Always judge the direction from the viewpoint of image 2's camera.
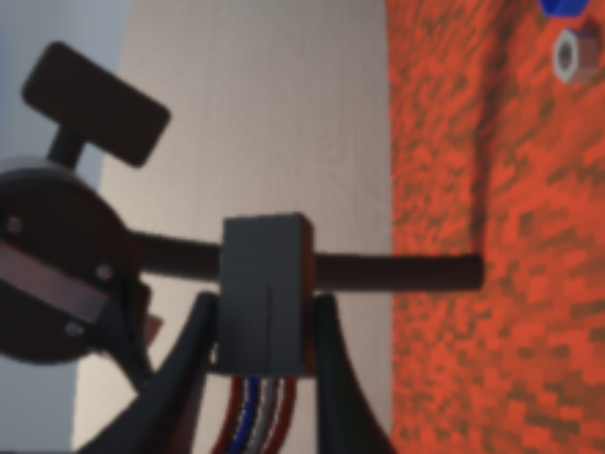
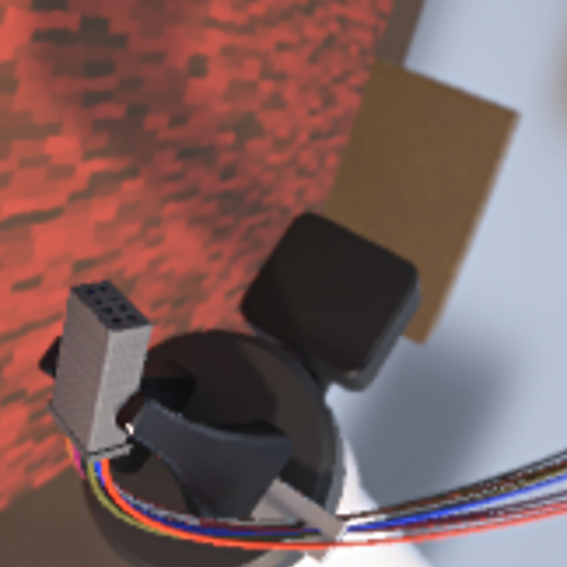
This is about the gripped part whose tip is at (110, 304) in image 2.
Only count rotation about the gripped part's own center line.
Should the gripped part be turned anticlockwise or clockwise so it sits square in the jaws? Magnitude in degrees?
16.2° anticlockwise
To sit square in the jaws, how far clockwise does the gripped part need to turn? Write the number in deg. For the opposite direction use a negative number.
-16.2
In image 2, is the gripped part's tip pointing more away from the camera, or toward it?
Toward
